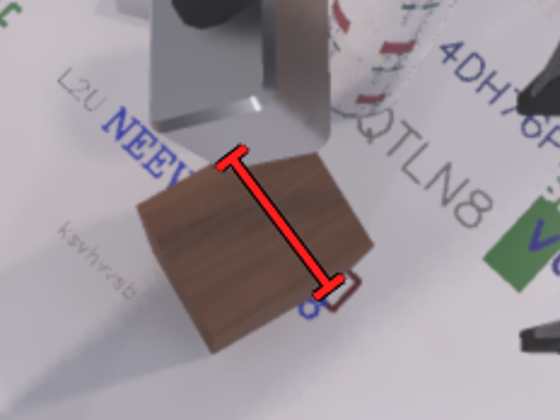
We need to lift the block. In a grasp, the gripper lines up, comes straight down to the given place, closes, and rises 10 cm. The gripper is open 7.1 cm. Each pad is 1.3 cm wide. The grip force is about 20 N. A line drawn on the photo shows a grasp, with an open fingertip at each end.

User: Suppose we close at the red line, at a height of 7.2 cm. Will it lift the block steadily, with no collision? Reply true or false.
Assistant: true
